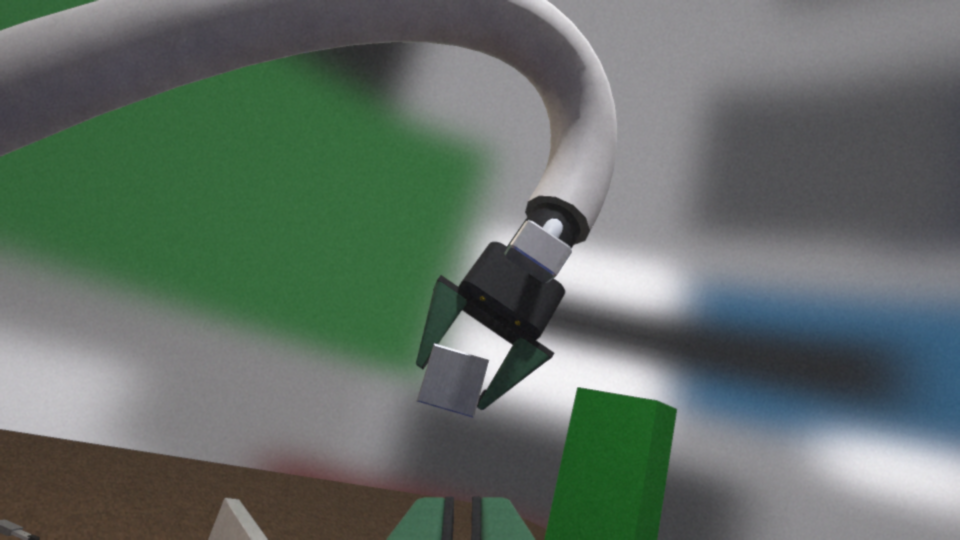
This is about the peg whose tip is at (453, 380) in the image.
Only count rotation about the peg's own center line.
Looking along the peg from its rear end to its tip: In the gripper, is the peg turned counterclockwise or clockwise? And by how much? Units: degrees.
18.1° clockwise

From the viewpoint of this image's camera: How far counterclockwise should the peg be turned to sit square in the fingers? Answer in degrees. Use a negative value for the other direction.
-18.1

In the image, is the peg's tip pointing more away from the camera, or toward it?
Toward
